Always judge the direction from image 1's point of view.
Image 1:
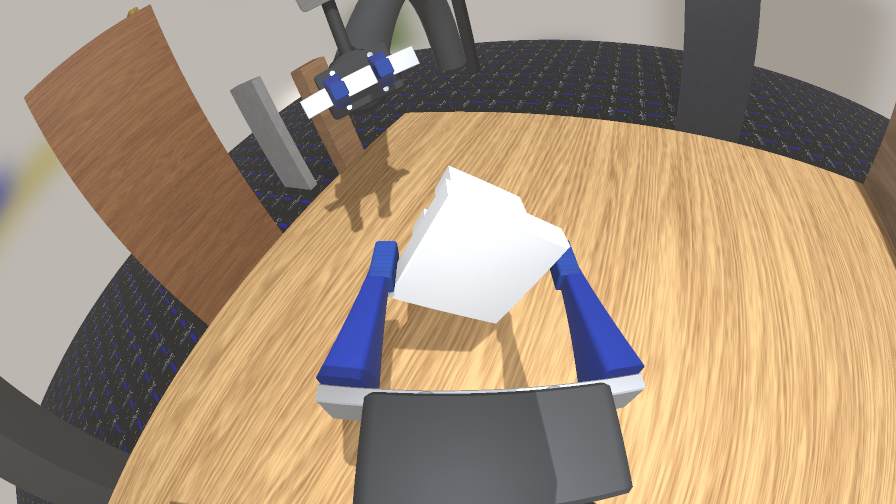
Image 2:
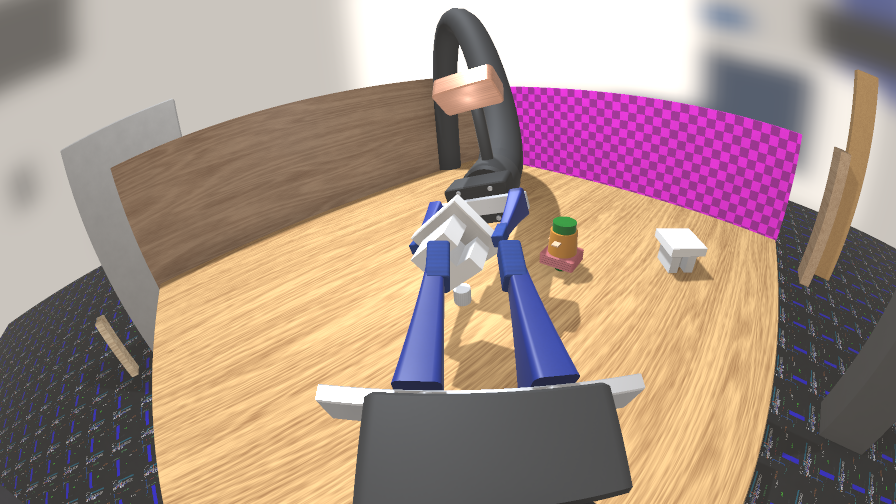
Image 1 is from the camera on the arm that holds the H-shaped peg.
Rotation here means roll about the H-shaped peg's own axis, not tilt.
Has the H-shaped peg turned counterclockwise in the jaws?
No
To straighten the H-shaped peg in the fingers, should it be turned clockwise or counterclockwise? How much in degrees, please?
Counterclockwise, 28.1 deg
